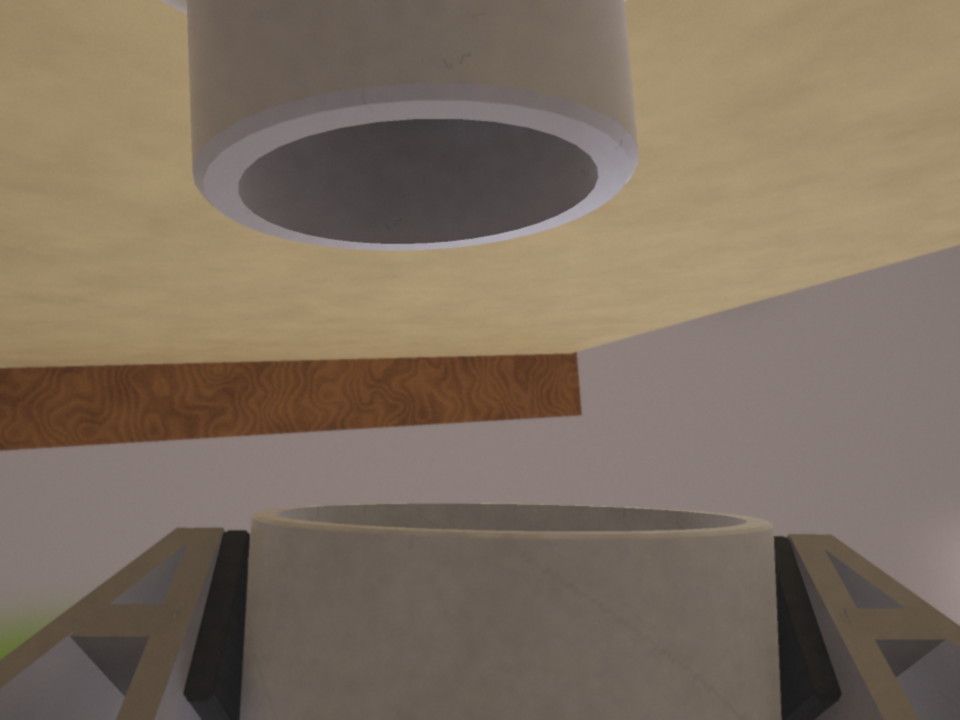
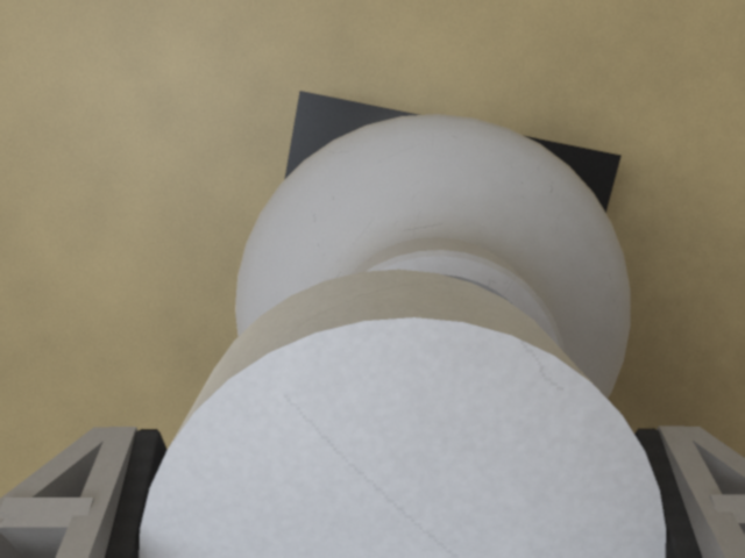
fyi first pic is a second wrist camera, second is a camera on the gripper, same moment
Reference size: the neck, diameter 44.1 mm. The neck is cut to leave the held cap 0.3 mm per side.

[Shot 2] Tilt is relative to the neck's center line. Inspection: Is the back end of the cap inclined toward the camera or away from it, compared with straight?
The back end is inclined 3° away from the camera.
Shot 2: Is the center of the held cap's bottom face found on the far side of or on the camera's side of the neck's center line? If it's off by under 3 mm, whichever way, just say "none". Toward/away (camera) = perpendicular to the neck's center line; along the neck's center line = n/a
none
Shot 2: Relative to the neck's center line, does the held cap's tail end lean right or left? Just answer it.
right
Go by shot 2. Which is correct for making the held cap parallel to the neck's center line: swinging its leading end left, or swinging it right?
right
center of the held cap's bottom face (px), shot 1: (508, 513)
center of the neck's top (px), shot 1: (421, 196)
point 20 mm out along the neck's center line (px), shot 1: (434, 389)
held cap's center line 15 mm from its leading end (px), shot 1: (507, 671)
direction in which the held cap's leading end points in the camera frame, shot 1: [0.01, -0.99, 0.14]
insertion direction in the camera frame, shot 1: [-0.07, -0.99, 0.09]
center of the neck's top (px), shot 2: (436, 378)
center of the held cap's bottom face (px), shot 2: (392, 465)
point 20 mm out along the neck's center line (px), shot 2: (442, 425)
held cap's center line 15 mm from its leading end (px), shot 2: (401, 539)
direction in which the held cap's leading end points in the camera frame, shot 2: [-0.03, -0.23, 0.97]
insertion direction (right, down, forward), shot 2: [0.06, -0.18, 0.98]
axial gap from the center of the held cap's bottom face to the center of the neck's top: 33 mm
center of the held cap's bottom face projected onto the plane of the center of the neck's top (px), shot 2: (398, 377)
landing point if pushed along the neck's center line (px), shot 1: (485, 193)
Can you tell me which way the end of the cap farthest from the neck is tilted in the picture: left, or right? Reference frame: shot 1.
Left
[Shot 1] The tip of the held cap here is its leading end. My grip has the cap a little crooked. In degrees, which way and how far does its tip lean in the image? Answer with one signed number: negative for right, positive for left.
-5°
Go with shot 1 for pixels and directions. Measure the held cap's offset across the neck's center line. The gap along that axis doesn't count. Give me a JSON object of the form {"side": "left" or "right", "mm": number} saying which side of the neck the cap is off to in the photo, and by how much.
{"side": "right", "mm": 7}
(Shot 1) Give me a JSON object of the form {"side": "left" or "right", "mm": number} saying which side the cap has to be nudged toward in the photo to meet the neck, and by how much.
{"side": "left", "mm": 7}
